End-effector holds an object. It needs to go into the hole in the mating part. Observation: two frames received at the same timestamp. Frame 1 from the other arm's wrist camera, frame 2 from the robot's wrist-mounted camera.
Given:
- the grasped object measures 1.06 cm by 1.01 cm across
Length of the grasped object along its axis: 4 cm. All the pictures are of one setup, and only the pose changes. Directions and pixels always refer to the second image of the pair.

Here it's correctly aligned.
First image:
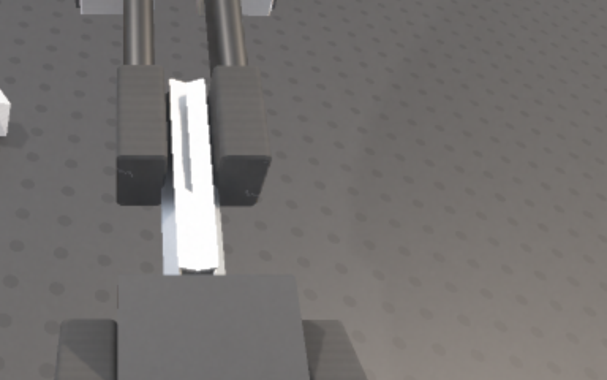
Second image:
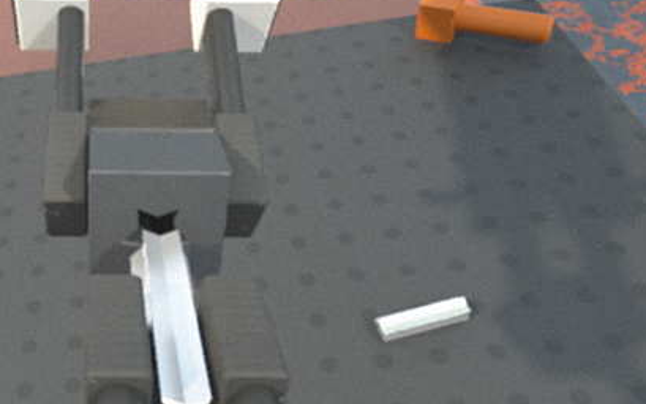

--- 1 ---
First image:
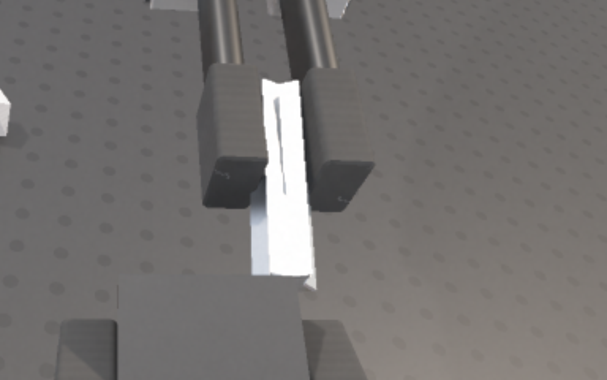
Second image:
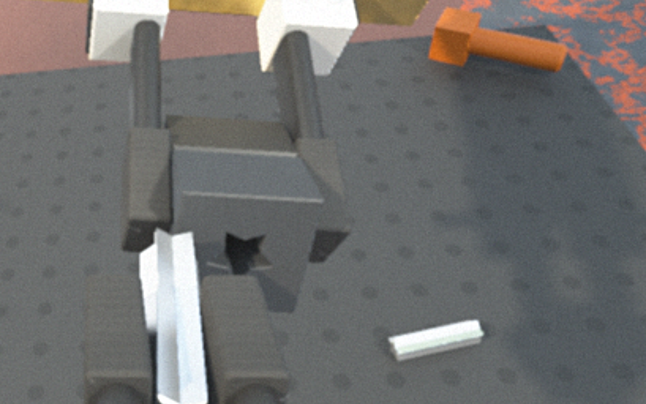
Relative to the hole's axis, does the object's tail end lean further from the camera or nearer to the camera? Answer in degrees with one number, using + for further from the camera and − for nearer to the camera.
-1
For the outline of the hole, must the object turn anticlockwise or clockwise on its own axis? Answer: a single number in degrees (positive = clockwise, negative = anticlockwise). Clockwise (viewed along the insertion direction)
-2
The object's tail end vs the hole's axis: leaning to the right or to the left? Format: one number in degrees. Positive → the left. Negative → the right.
4
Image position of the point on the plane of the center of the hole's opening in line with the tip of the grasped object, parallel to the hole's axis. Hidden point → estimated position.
(168, 240)
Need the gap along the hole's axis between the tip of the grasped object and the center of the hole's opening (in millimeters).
2.6

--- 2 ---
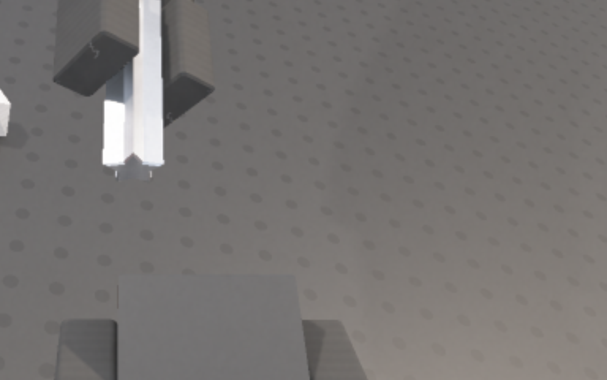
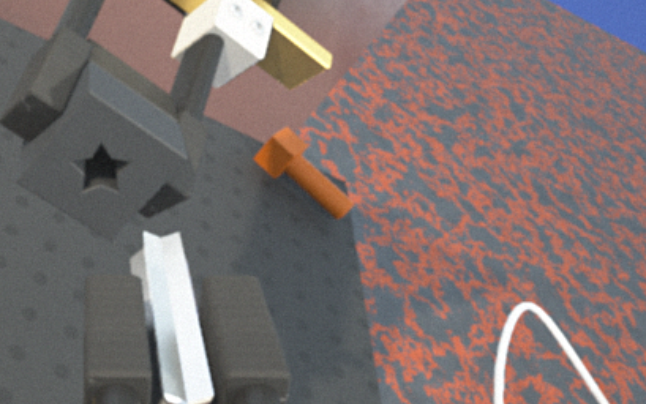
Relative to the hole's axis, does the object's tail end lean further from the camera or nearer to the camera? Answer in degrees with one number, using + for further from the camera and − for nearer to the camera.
-2
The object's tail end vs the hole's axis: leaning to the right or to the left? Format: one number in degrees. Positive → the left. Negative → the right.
0
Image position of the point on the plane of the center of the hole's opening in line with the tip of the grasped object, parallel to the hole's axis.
(149, 184)
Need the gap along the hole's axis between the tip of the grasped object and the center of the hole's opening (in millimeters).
24.4

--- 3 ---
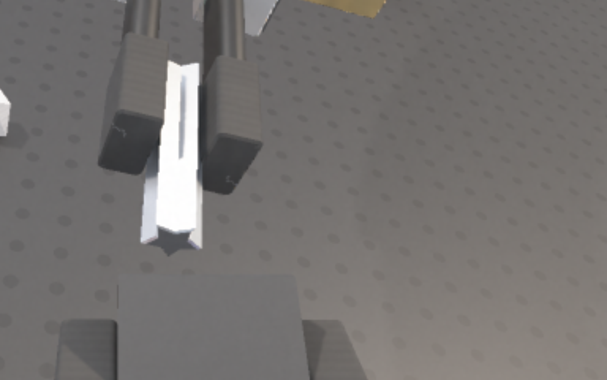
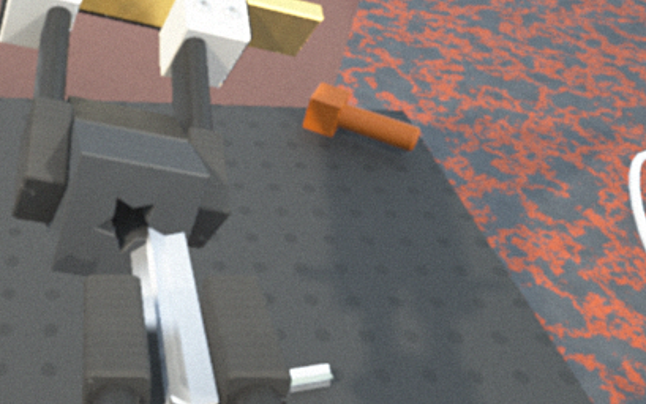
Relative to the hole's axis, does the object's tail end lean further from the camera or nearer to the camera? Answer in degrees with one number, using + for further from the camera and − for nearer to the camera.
2
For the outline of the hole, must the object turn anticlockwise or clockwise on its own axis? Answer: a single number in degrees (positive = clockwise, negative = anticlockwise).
3
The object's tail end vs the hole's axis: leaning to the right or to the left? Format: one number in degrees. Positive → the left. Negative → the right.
7
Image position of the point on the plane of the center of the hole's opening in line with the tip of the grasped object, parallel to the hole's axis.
(150, 219)
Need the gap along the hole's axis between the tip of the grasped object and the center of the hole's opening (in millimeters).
11.1
